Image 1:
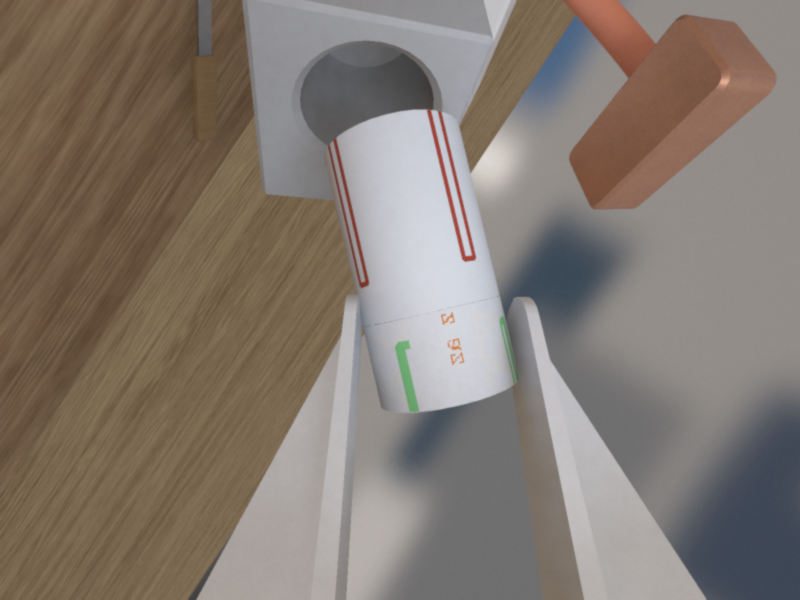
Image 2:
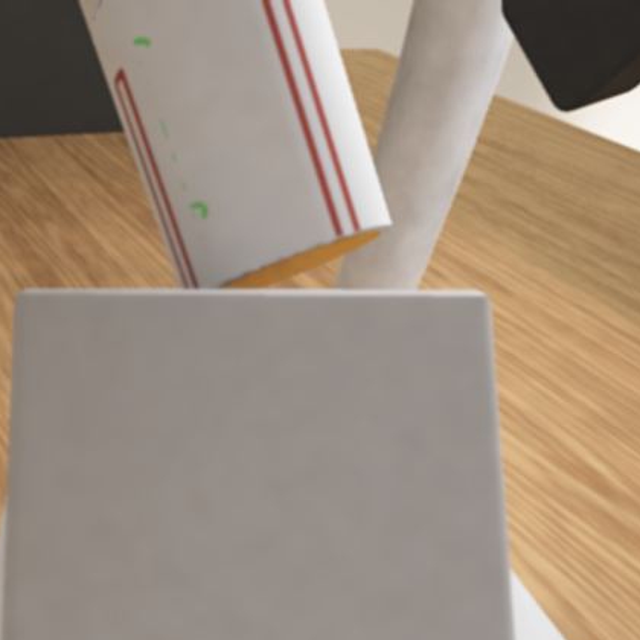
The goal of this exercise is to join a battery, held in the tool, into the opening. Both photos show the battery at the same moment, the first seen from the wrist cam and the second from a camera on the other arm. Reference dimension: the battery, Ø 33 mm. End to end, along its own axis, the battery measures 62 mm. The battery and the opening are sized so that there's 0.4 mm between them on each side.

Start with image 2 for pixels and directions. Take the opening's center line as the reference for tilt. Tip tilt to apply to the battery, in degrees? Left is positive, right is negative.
+17°
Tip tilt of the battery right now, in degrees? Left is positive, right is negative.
-17°
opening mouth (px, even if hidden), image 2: (273, 348)
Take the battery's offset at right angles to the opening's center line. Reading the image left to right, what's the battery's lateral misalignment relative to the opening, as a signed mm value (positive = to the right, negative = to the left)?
+2.2 mm
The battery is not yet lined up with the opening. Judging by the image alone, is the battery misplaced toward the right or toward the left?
Toward the right
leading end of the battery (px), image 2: (286, 270)
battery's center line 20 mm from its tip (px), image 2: (244, 143)
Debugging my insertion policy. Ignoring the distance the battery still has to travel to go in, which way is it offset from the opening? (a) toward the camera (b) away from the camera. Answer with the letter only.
a
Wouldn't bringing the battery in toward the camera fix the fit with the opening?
No
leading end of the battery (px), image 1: (391, 144)
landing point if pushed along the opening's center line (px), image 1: (389, 112)
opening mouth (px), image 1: (368, 114)
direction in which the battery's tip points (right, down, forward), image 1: [-0.23, -0.97, 0.03]
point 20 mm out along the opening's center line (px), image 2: (271, 232)
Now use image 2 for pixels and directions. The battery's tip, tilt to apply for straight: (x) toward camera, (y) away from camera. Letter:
x
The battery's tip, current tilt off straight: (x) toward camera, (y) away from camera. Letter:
y
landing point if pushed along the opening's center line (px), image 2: (287, 338)
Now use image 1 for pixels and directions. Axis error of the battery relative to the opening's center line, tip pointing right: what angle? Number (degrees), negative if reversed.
-10
